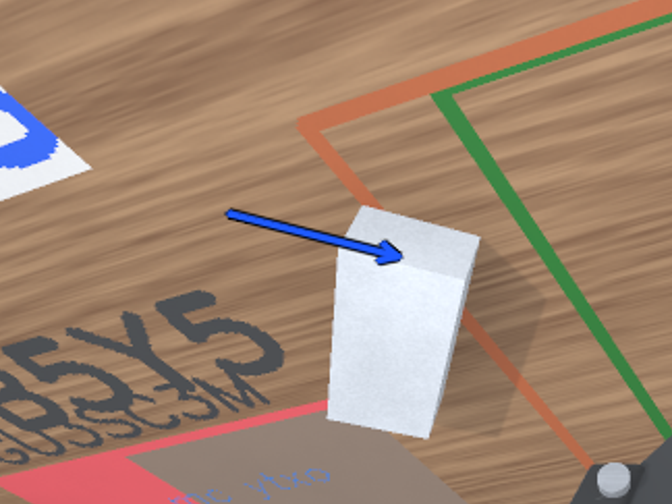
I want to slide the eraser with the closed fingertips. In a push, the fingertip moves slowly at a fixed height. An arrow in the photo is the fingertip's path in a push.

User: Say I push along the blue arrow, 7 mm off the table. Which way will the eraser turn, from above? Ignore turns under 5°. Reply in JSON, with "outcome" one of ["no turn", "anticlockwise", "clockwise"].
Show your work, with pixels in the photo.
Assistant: The push goes from (229, 213) to (397, 256).
In the photo, it goes mostly right.
The center of mass is at (398, 333). Projected to the push's height, it's at (397, 338).
The push's line passes above the center of mass.
Pushing right, above the center of mass, turns it clockwise.
Answer: {"outcome": "clockwise"}
